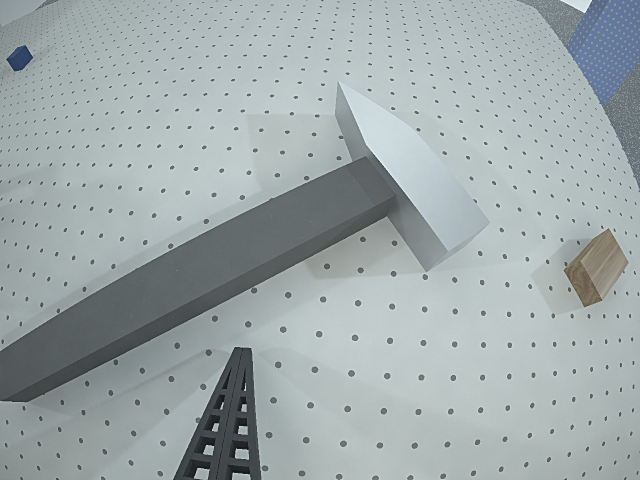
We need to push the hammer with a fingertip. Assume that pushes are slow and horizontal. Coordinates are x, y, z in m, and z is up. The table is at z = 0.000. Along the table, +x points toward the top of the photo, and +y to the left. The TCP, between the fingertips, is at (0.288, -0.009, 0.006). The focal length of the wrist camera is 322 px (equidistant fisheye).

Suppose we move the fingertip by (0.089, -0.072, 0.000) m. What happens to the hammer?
It slides, and turns clockwise by about 10° (seen from above).
